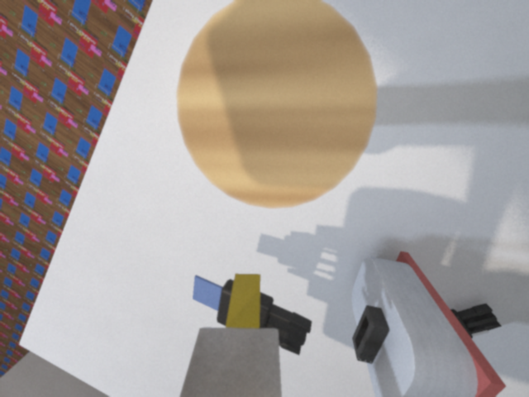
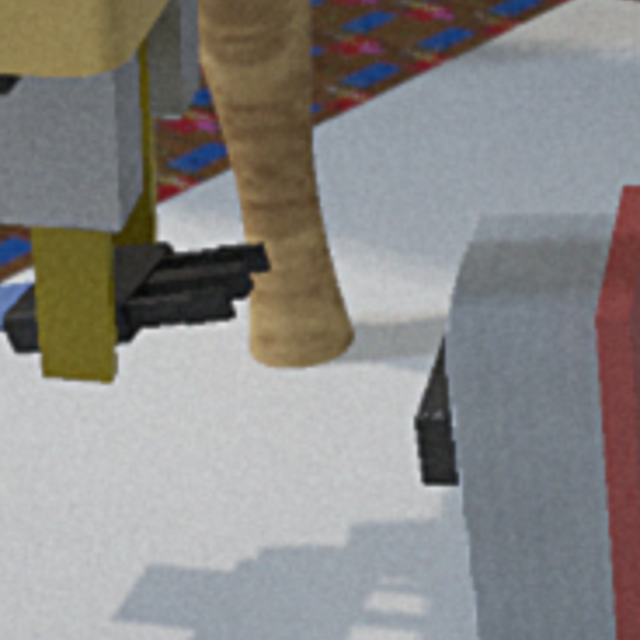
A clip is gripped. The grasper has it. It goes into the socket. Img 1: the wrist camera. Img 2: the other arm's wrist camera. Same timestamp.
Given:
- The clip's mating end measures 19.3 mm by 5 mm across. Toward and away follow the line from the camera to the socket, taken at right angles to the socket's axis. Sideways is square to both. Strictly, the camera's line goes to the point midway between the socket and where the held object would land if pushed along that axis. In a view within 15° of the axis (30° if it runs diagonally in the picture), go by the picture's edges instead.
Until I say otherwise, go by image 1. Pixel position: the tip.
(305, 338)

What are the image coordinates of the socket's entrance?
(361, 332)

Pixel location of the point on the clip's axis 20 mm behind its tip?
(262, 318)

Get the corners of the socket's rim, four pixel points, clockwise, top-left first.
(366, 314), (369, 324), (357, 350), (354, 339)

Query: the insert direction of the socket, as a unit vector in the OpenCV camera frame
[0.98, 0.17, -0.10]

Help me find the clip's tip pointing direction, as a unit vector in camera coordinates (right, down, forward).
[0.93, 0.31, -0.20]

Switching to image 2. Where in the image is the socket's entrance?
(433, 406)

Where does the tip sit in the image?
(248, 280)

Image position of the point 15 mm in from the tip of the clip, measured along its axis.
(166, 289)

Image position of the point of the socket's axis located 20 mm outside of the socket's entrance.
(310, 405)

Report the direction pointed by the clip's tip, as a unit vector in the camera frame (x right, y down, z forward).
[0.93, -0.10, -0.35]

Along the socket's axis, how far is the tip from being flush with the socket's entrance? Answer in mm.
30.6 mm

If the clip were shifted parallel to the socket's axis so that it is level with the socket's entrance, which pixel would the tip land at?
(434, 279)

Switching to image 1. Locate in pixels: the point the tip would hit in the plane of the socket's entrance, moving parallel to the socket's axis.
(379, 355)

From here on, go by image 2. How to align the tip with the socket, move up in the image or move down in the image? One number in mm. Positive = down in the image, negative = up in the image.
19.9

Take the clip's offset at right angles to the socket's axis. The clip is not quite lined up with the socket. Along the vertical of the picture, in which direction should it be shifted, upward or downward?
Downward

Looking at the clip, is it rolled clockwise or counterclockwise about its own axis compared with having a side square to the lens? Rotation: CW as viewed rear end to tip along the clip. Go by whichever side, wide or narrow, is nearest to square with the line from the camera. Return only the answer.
Clockwise

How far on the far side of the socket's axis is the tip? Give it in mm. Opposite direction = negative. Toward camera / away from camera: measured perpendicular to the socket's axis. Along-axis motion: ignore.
0.3

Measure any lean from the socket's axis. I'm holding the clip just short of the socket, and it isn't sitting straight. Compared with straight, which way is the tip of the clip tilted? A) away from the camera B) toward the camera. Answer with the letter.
B

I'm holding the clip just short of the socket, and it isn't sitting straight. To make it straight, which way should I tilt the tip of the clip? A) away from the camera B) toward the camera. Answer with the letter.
A

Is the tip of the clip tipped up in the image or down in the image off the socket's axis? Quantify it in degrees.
5° up

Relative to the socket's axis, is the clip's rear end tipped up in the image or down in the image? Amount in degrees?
5° down
